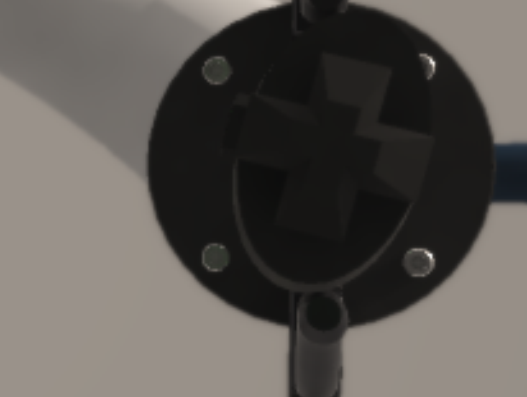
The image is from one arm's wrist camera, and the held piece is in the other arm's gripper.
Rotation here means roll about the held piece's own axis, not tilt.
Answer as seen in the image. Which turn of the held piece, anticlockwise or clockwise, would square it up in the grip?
anticlockwise
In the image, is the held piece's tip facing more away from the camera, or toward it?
toward
